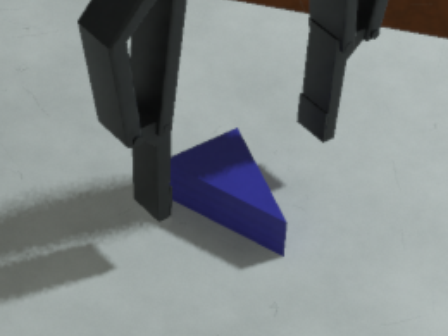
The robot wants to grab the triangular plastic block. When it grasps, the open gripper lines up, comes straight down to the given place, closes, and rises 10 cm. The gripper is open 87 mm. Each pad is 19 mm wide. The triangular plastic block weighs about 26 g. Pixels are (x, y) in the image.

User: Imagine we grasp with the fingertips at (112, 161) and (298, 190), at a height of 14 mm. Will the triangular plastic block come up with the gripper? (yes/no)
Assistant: yes
